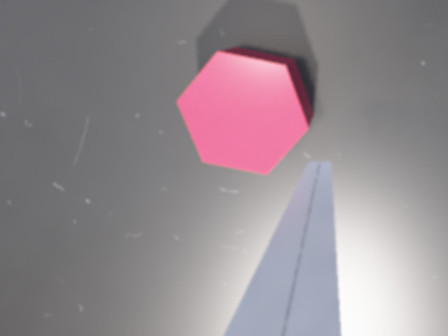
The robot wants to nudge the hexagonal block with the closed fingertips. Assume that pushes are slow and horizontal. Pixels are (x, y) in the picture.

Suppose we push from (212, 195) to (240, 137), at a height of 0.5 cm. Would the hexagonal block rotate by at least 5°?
No.
